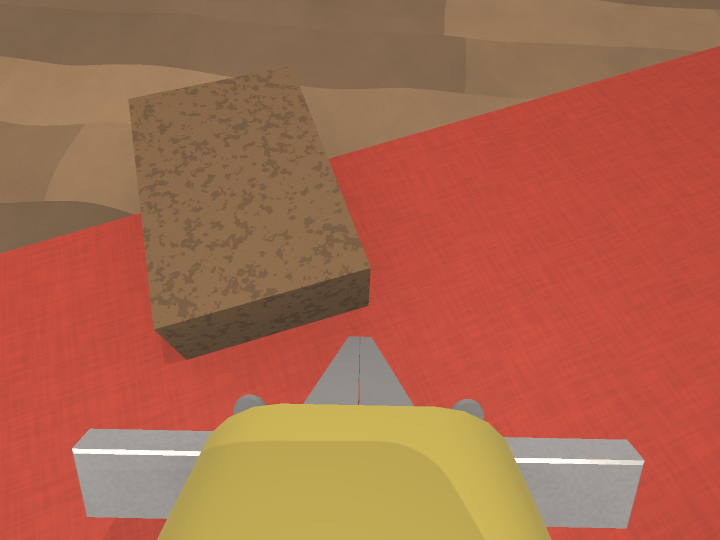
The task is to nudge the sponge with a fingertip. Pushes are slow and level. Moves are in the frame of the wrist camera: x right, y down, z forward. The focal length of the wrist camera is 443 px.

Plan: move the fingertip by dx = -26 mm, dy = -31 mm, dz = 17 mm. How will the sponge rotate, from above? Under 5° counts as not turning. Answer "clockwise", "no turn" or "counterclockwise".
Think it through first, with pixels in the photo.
The push goes from (359, 346) to (277, 239).
In the photo, it goes mostly up.
The center of mass is at (244, 198). Projected to the push's height, it's at (241, 192).
The push's line passes through the center of mass.
Pushing up, through the center of mass, slides it with almost no turn.
Answer: no turn

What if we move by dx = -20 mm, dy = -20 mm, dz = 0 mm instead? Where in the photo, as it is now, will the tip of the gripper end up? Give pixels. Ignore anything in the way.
(287, 272)

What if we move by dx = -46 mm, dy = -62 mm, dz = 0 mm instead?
(191, 121)
